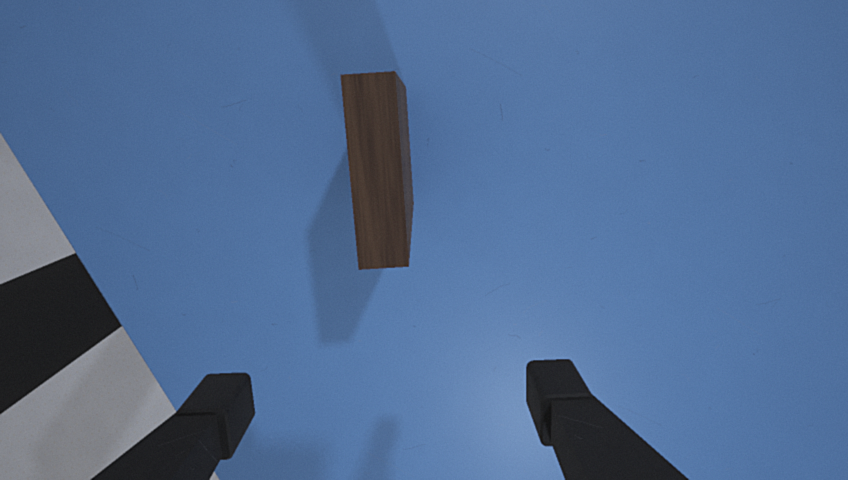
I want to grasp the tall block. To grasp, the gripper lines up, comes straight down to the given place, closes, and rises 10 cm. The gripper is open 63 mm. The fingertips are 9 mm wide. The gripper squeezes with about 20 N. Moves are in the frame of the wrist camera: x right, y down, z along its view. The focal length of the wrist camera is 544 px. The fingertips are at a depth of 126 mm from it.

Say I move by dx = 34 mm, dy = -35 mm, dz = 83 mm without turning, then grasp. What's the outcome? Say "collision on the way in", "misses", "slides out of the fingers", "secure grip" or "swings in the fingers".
collision on the way in

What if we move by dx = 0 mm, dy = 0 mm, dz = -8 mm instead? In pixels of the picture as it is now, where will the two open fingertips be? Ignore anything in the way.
[242, 404] and [532, 392]

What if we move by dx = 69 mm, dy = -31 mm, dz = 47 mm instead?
[515, 256] and [713, 247]

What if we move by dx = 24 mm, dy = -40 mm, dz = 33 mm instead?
[371, 224] and [586, 215]

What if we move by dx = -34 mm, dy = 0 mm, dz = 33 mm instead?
[174, 363] and [389, 354]

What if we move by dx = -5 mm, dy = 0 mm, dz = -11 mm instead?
[215, 409] and [514, 397]

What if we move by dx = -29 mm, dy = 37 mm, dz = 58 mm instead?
[221, 455] and [407, 448]

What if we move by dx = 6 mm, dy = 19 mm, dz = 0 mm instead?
[279, 475] and [551, 464]
